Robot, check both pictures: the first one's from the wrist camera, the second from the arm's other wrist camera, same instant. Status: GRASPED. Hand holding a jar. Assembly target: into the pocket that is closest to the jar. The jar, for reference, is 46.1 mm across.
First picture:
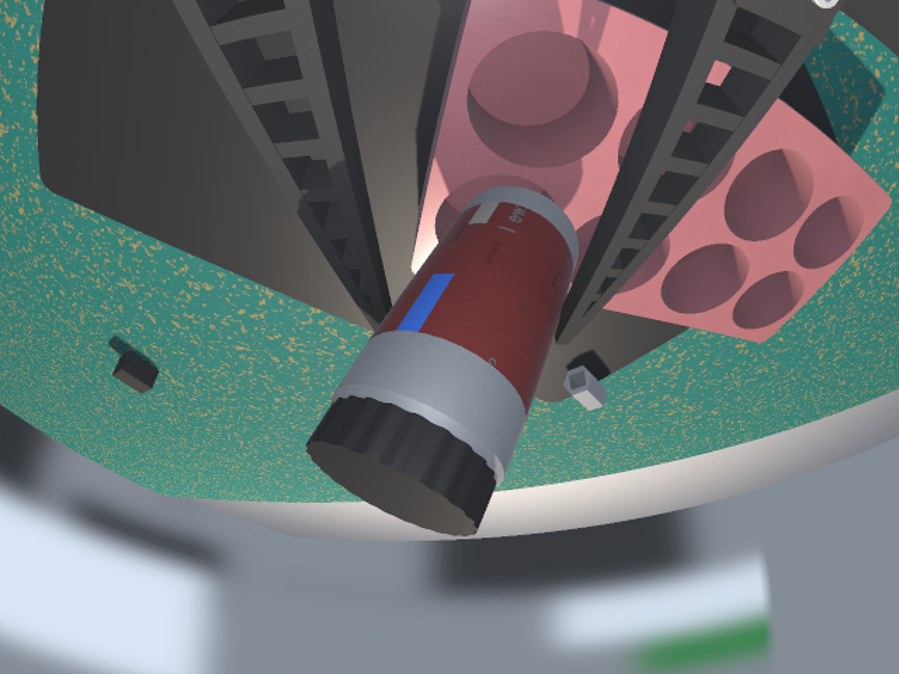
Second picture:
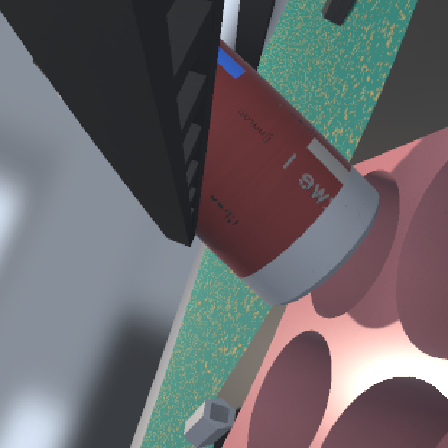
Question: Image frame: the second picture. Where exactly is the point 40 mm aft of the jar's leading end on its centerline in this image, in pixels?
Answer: (228,155)
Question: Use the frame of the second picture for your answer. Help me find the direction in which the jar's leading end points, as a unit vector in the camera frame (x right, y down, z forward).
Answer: [0.71, 0.70, -0.09]
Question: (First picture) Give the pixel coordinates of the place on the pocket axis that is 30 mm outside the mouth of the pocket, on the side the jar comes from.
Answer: (503,282)
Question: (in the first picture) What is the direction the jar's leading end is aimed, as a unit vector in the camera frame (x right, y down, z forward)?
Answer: [0.39, -0.71, 0.59]
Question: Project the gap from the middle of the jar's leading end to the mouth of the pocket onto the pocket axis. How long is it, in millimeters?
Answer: 9 mm
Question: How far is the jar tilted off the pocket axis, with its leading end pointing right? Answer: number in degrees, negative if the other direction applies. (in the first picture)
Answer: +21
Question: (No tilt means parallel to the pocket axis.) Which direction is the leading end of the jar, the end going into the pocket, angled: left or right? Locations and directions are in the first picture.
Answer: right
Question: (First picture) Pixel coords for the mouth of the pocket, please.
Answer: (498,228)
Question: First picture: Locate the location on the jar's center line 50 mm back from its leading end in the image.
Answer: (471,333)
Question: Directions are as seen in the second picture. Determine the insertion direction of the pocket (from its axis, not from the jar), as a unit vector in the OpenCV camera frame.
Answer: [0.92, 0.40, 0.02]
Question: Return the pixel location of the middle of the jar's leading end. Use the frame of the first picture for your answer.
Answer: (518,238)
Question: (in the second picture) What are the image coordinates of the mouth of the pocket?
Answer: (351,242)
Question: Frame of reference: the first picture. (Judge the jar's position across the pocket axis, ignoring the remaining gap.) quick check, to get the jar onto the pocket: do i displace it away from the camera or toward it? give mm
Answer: away from the camera, 1 mm
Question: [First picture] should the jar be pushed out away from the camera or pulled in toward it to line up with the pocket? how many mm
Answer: pushed out away from the camera, 1 mm
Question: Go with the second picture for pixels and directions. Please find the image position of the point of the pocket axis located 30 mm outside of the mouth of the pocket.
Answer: (267,206)
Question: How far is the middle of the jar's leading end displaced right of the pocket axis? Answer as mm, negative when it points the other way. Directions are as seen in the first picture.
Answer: +7
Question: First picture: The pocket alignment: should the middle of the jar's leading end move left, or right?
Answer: left
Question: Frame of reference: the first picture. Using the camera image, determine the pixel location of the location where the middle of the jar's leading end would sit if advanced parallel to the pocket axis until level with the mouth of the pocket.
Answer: (516,223)
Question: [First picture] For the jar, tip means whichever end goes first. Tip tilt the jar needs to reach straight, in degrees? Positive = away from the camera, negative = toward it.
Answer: -7°
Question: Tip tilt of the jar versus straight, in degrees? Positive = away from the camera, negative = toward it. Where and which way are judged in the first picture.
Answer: +7°
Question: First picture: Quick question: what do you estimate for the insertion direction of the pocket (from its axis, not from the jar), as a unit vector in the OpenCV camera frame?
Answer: [0.02, -0.80, 0.60]
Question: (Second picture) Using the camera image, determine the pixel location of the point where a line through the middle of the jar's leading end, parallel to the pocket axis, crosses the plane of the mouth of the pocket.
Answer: (350,261)
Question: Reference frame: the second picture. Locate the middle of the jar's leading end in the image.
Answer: (324,250)
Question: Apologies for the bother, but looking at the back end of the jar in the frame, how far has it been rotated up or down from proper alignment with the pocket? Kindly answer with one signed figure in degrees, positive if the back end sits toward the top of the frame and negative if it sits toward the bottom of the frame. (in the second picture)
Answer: +21°
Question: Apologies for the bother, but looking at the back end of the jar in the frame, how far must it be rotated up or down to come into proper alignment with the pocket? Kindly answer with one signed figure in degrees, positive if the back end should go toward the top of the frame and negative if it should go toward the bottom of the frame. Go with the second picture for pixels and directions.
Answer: -21°
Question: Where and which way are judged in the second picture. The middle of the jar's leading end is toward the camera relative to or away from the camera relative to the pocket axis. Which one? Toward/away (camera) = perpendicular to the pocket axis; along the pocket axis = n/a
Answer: toward
